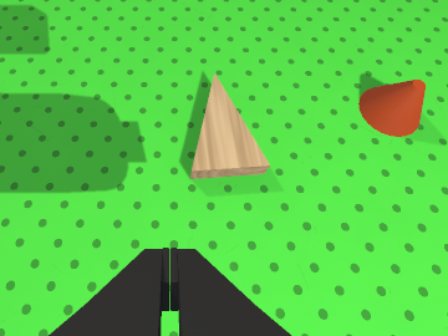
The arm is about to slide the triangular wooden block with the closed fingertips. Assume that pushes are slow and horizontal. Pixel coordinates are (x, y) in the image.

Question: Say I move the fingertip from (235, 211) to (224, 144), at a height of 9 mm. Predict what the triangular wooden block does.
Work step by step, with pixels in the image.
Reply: In the image, it goes mostly up.
The center of mass is at (223, 138).
The push's line passes through the center of mass.
Pushing up, through the center of mass, slides it with almost no turn.
Answer: It slides along with almost no turn.
